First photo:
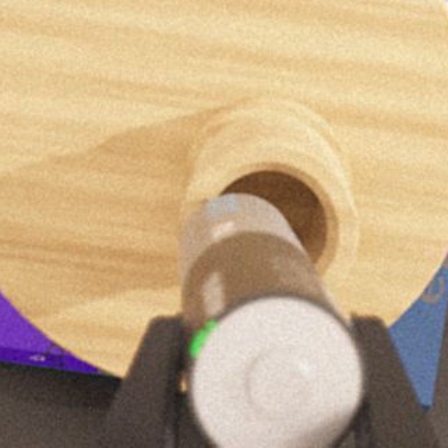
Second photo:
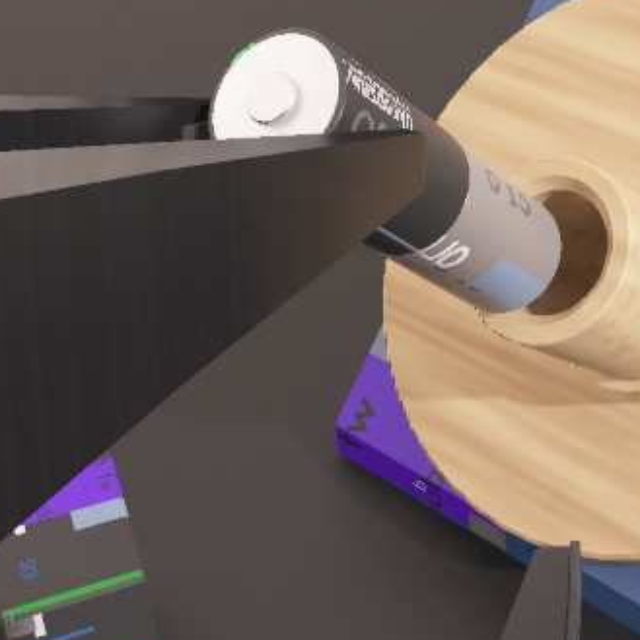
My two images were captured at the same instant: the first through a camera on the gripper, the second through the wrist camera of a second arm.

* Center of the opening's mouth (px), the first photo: (267, 232)
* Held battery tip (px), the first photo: (236, 250)
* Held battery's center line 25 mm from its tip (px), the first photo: (246, 284)
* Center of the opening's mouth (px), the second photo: (544, 249)
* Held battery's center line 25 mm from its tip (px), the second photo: (437, 209)

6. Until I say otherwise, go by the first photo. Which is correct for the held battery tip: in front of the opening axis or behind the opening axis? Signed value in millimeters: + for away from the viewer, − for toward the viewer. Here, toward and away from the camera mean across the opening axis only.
3.1

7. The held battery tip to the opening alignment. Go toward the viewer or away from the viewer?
Toward
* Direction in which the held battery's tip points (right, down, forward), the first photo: [-0.10, -0.01, 1.00]
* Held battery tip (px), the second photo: (505, 254)
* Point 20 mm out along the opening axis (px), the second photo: (481, 218)
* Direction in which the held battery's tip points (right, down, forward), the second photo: [0.35, 0.34, 0.87]

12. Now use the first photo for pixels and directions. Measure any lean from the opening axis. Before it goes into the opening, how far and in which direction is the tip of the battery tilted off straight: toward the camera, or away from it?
4° away from the camera
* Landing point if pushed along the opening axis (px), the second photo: (512, 257)

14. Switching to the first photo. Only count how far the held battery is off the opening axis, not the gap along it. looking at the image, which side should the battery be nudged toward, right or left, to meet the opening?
right

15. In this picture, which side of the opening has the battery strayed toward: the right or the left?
It has strayed toward the left.
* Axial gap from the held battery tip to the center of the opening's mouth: 2.2 mm
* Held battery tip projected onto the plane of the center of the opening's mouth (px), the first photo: (236, 247)
